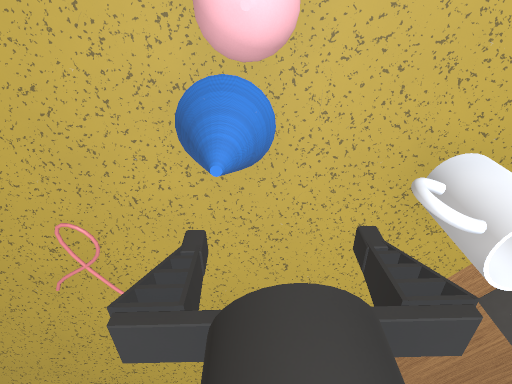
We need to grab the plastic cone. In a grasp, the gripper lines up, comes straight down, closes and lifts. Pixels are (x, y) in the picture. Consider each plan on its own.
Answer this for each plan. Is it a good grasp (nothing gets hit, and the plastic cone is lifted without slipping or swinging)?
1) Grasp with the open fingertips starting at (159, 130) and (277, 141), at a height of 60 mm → No
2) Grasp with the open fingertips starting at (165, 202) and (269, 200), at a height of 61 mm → No
